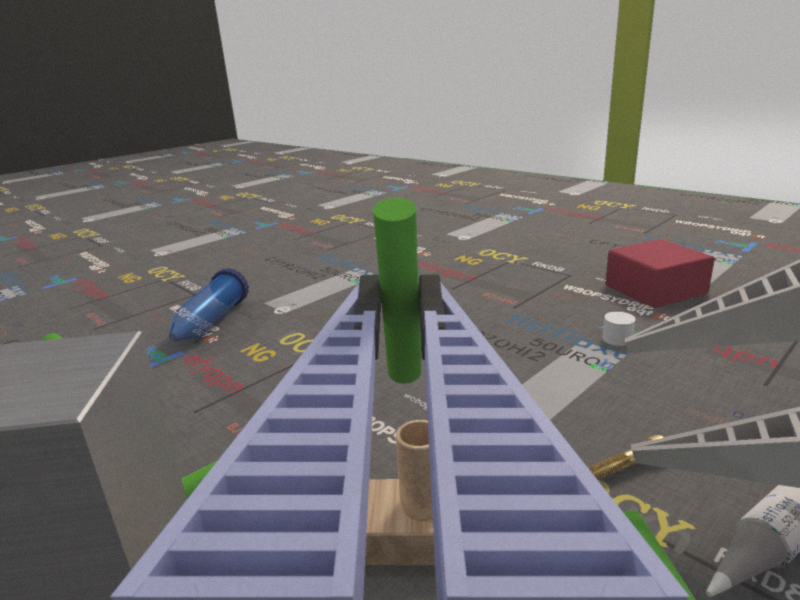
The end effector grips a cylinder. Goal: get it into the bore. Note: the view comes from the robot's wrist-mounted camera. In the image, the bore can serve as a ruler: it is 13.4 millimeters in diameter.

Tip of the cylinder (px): (404, 370)
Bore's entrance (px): (419, 433)
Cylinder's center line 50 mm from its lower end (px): (397, 254)
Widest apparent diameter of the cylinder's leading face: 34 px
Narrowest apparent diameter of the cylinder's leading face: 25 px
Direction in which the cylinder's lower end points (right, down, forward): [0.05, 0.75, 0.65]
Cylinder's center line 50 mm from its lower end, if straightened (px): (396, 232)
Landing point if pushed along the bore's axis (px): (407, 413)

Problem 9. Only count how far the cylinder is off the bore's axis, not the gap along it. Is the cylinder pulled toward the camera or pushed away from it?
pushed

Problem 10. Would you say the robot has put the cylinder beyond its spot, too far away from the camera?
Yes

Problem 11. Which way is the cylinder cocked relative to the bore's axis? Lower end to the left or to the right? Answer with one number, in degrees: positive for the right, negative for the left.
0

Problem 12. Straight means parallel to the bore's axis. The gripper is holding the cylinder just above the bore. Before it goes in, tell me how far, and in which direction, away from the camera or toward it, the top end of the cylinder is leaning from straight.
17 degrees, toward the camera

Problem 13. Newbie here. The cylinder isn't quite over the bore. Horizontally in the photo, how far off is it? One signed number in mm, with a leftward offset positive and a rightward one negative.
+3.8 mm
